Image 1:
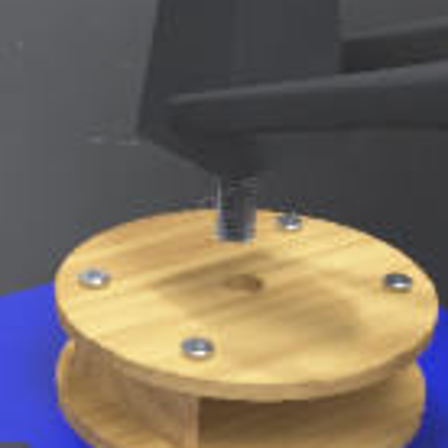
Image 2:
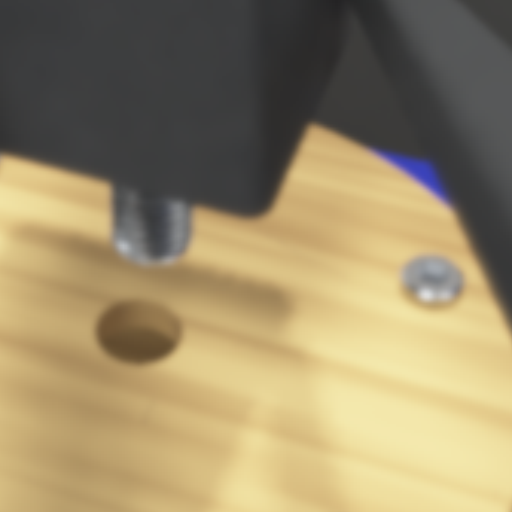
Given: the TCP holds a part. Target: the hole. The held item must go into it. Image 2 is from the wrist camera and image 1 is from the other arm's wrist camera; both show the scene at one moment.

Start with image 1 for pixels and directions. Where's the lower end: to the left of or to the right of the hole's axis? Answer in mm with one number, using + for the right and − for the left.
-2.4

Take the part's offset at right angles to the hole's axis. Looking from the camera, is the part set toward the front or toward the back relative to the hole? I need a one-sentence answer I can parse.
It is set toward the back.

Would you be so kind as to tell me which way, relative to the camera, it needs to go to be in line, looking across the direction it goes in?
Toward the camera
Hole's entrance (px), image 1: [243, 283]
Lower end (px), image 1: [234, 236]
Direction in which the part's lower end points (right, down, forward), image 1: [-0.04, 0.85, 0.52]
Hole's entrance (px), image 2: [138, 331]
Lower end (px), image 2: [151, 238]
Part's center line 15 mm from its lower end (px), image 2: [152, 117]
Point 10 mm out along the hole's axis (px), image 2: [138, 255]
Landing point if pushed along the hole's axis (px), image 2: [151, 304]
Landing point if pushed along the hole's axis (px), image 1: [232, 276]

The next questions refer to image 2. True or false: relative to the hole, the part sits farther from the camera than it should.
True

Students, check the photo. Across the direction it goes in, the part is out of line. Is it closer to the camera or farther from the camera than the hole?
Farther
